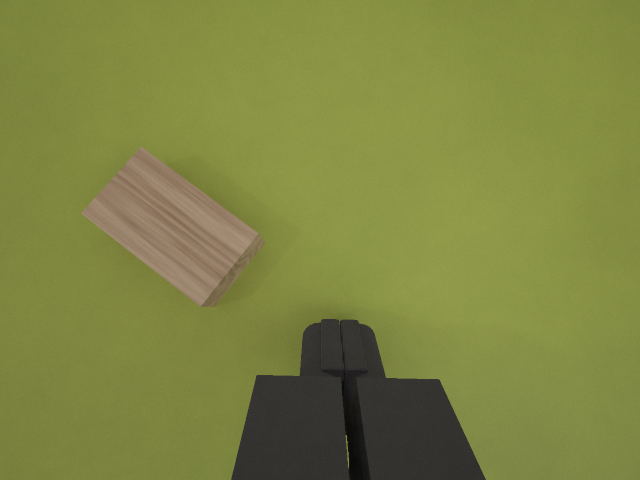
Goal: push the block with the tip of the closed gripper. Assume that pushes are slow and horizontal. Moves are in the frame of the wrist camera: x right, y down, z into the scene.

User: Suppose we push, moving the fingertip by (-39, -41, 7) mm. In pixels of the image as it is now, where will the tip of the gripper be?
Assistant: (241, 242)

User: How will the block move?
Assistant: It slides, and turns counterclockwise by about 15° (seen from above).

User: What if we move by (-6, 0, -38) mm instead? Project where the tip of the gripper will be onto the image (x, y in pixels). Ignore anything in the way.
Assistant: (325, 390)
